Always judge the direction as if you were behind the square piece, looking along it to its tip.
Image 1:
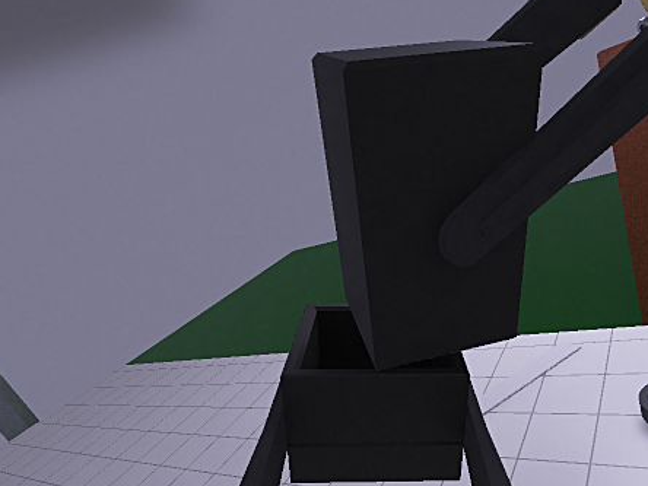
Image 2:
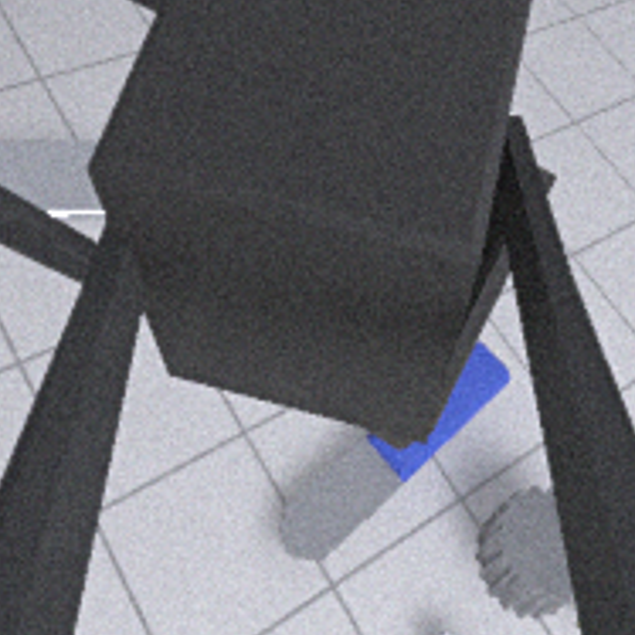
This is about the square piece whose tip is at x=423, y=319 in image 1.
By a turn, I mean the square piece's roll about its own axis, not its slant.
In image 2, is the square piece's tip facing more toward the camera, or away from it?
away
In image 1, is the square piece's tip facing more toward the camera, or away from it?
away
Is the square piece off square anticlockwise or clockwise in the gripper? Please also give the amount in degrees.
clockwise, 15°
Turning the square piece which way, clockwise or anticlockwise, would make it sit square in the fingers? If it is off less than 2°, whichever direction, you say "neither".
anticlockwise
